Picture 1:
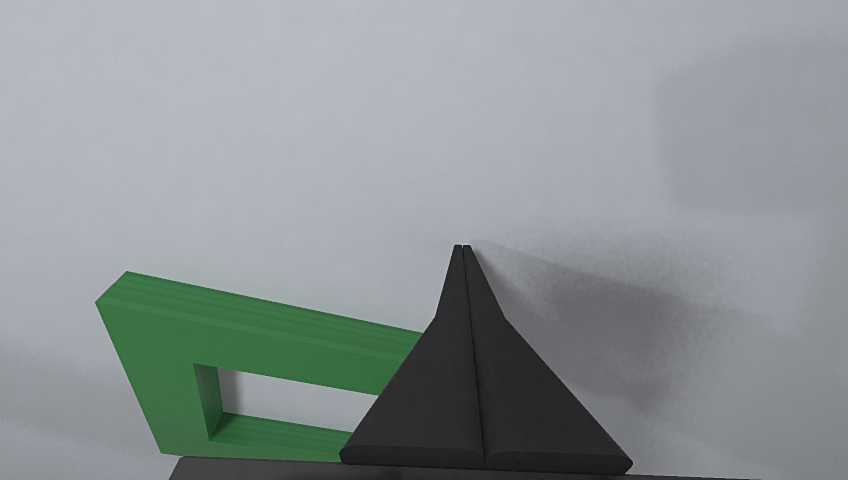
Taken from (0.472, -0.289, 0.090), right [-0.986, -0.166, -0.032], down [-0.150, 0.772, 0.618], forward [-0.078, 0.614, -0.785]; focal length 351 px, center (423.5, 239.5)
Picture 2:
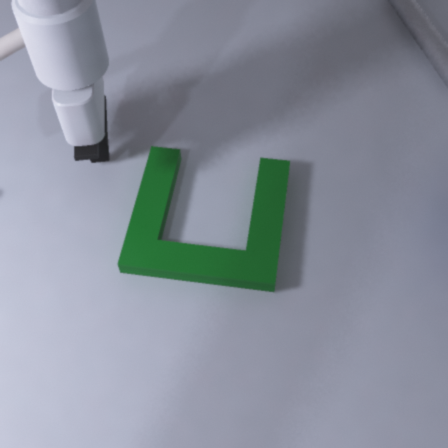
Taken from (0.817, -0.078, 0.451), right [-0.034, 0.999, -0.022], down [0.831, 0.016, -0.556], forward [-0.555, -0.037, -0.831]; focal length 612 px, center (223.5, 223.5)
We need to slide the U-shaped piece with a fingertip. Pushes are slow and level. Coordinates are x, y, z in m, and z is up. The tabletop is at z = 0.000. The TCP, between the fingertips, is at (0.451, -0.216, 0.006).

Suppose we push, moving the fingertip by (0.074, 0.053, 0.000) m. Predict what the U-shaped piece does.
It slides, and turns counterclockwise by about 10° (seen from above).

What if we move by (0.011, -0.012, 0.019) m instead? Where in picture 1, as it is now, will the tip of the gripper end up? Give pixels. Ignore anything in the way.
(431, 271)

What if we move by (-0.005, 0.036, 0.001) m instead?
(451, 336)
